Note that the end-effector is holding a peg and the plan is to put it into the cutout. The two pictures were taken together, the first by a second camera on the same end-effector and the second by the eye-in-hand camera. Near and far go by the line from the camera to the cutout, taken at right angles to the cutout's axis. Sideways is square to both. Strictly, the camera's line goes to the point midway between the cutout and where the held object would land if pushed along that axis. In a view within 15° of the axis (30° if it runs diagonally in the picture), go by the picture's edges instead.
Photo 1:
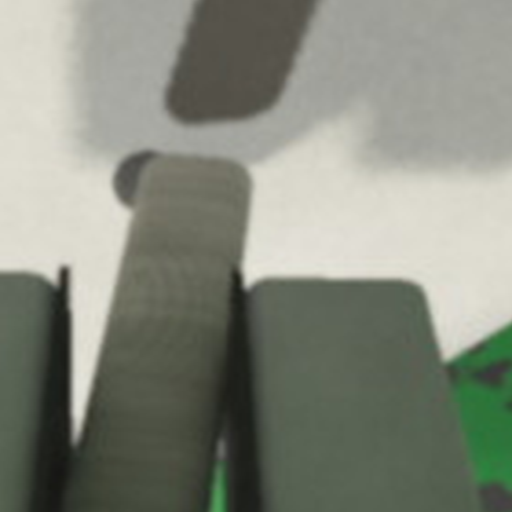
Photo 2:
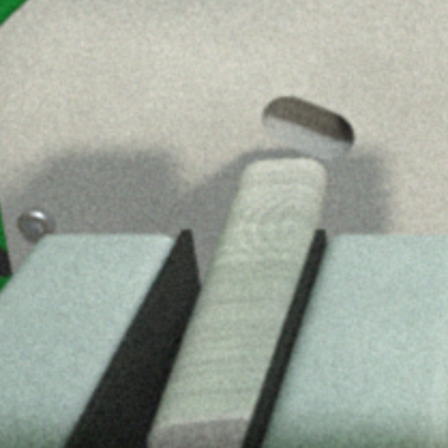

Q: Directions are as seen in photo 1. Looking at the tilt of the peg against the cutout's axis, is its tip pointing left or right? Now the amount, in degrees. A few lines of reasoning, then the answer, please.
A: Tip at (197, 179)
30 mm back along its center line: (153, 414)
If it were straight, that would be at (204, 387)
The difference has a component of 50.8 px left
At about 13.51 px/mm, that's 50.8 / 13.51 = 3.8 mm
Its back end leans asin(3.8 / 30) = 7° that way, so its tip points right
So: Right, 7°
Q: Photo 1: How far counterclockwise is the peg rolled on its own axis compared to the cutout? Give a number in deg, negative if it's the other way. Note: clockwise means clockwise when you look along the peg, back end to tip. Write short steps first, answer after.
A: Across its tip, its midline runs from (146, 174) to (249, 183)
Matched to the cutout, that would run from (151, 156) to (242, 201)
So it's rolled about 26° counterclockwise
So: 26
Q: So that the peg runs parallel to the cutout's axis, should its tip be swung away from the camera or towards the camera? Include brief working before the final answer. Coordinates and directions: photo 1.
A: If it were straight, the peg would be seen about 31° from end-on
It's seen about 37° from end-on
Its back end leans 37 - 31 = 6° away from the camera, so its tip points towards the camera
So: Away
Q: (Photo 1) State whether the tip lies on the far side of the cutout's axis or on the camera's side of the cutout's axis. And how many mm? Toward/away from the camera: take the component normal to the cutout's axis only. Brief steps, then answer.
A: Photo 1: tip at (197, 179), cutout at (171, 193)
Photo 2: tip at (284, 178), cutout at (308, 128)
Let g be the gap along the axis, d the offset away from photo 1's camera, and s the offset to the right in photo 1
s ≈ 2.5 mm
In photo 1 it looks -1.3 mm out along the axis: 0.52 g + 0.85 d - 0.02 s = -1.3
In photo 2 it looks 6.6 mm out along the axis: 0.56 g - 0.74 d + 0.38 s = 6.6
Solving: g = 4.5 mm, d = -4.2 mm
So: Camera's side, 4.2 mm
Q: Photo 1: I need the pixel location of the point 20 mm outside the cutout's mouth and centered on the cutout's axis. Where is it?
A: (171, 317)
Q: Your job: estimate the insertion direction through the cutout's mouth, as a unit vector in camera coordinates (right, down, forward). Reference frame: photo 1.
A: [-0.02, -0.56, 0.83]
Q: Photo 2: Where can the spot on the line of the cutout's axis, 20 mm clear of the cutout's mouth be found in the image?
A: (266, 227)
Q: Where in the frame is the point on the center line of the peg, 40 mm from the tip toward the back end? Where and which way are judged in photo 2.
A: (223, 408)
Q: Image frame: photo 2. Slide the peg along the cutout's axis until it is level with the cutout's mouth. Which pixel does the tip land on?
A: (293, 157)
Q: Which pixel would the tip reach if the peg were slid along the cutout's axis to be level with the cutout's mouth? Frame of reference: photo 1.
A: (196, 154)
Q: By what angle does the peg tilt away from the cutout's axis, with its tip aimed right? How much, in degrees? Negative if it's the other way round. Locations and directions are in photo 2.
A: -4
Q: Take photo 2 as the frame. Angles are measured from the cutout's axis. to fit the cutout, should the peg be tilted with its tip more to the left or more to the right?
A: right
